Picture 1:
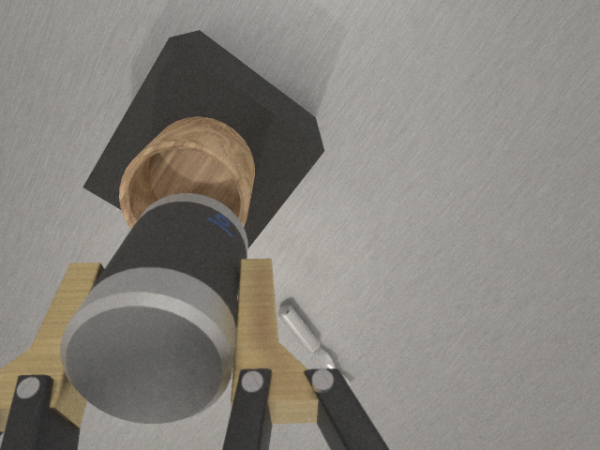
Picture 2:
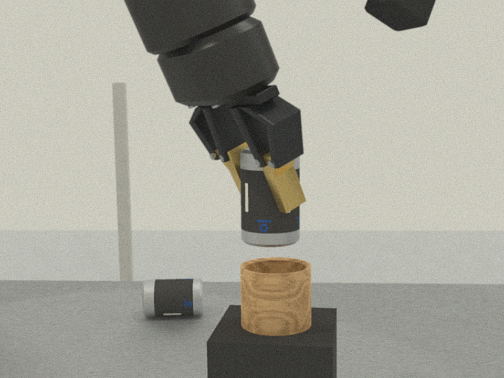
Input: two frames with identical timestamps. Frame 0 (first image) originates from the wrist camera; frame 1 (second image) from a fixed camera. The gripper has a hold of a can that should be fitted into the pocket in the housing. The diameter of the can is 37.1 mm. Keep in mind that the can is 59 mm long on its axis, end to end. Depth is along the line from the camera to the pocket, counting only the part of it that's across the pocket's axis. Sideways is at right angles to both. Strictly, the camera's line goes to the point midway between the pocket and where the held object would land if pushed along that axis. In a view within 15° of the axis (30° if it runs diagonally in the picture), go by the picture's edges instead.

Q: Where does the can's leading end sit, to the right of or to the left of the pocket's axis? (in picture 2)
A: Left

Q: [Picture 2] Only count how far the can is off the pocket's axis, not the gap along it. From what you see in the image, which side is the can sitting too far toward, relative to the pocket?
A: The left

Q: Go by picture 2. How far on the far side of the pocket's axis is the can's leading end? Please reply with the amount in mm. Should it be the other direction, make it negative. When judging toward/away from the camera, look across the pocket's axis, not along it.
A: -8

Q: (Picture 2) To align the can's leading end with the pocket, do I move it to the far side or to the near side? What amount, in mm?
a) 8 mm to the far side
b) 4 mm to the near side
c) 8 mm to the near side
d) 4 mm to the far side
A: a

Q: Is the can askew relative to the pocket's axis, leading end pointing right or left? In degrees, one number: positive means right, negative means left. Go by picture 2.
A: -0.4

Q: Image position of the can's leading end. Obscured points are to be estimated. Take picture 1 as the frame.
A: x=192, y=242

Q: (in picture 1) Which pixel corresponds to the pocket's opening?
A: x=184, y=204

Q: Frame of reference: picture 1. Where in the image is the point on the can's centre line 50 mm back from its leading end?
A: x=155, y=342

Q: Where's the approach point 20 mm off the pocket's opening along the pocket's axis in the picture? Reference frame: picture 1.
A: x=171, y=228

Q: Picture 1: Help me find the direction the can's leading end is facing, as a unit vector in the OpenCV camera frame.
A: [-0.04, -0.43, 0.90]

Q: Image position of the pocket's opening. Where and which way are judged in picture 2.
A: x=275, y=265

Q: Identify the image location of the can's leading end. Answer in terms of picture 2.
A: x=270, y=241

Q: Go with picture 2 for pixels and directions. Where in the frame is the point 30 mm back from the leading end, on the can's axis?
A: x=270, y=194

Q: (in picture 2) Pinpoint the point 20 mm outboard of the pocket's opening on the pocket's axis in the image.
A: x=275, y=235

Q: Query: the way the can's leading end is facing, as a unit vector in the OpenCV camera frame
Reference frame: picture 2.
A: [0.01, 0.99, 0.13]

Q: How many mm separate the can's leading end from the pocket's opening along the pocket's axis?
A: 18 mm

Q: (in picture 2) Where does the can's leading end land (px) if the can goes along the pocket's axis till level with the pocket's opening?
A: x=270, y=268

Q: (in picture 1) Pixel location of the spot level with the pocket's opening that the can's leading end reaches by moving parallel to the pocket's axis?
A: x=201, y=220

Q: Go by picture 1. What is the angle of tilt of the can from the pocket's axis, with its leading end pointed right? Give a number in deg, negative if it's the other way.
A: -0.7
